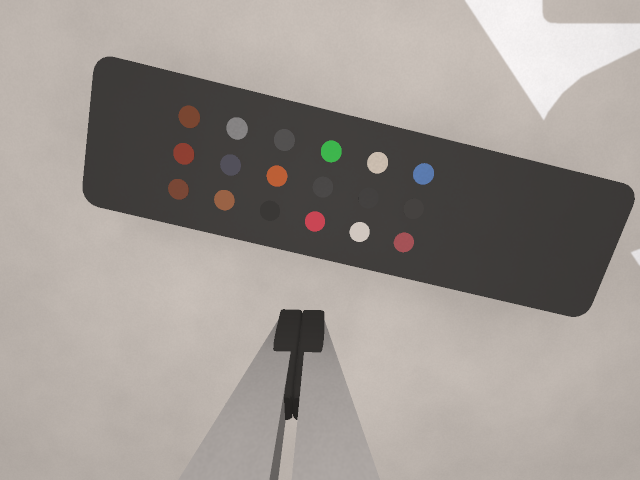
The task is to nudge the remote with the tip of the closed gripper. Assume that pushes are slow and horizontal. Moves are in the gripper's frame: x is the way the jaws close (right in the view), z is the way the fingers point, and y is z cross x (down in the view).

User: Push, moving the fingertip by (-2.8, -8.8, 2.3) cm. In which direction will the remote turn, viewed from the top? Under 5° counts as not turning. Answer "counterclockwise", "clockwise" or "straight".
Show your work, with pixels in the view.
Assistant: The push goes from (302, 319) to (225, 67).
In the view, it goes mostly up.
The center of mass is at (353, 196).
The push's line passes left of the center of mass.
Pushing up, left of the center of mass, turns it clockwise.
Answer: clockwise

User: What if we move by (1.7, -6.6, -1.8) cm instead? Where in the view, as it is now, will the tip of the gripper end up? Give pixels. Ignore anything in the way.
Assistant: (372, 140)

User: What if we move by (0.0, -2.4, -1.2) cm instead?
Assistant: (299, 283)

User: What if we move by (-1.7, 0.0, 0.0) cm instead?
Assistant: (259, 318)

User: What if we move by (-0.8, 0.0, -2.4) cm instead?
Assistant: (269, 370)

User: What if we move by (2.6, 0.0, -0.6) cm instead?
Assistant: (371, 331)
